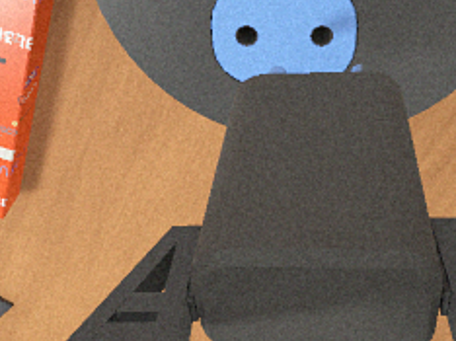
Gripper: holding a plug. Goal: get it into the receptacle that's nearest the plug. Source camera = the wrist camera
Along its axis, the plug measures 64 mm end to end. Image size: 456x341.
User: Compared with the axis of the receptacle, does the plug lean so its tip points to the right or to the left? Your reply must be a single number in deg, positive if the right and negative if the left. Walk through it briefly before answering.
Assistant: Tip at [319, 71]
50 mm back along its center line: [316, 238]
If it were straight, that would be at [332, 230]
The difference has a component of 16.3 px to the left
At about 6.54 px/mm, that's 16.3 / 6.54 = 2.5 mm
Its rear end leans asin(2.5 / 50) = 3° that way, so its tip points to the right
Answer: 3
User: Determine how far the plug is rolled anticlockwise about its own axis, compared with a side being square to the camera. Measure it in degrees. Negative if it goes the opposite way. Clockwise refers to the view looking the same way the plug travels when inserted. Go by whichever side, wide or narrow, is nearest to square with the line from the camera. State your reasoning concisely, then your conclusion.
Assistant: Across its tip, its midline runs from [269, 73] to [369, 70]
Square to the camera, that would run from [269, 71] to [369, 72]
So it's rolled about 2° anticlockwise
Answer: 2
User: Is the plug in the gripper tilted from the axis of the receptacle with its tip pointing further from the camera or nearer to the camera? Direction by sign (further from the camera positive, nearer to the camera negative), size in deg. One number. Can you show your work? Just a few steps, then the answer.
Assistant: If it were straight, the plug would be seen about 29° from end-on
It's seen about 31° from end-on
Its rear end leans 31 - 29 = 2° further from the camera, so its tip points nearer to the camera
Answer: -2
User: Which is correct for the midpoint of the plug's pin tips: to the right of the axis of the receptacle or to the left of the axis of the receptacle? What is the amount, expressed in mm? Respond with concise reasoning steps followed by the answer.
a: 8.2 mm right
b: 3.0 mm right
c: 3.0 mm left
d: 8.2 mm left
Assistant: Tip at [319, 71], receptacle at [284, 36]
Gap along the axis ≈ 15.2 mm
Pushed straight in, it lands at [316, 43]
Its miss has a component of 32.4 px to the right
Scale that way ≈ 3.94 px/mm
Offset = 32.4 / 3.94 = 8.2 mm
Answer: a
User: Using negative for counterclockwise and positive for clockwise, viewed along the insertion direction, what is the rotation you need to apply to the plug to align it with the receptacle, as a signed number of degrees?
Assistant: +3°
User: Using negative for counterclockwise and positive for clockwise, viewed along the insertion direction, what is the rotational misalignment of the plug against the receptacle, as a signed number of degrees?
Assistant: -3°
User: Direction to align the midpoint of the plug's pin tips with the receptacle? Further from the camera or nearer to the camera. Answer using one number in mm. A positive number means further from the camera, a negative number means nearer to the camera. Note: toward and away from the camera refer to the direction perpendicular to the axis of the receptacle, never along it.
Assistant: -2.2
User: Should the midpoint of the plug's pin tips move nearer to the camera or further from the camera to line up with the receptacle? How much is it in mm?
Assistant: Nearer, 2.2 mm
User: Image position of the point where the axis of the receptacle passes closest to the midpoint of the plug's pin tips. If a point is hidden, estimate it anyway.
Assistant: [283, 64]
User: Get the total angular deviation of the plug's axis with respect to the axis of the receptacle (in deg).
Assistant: 3°
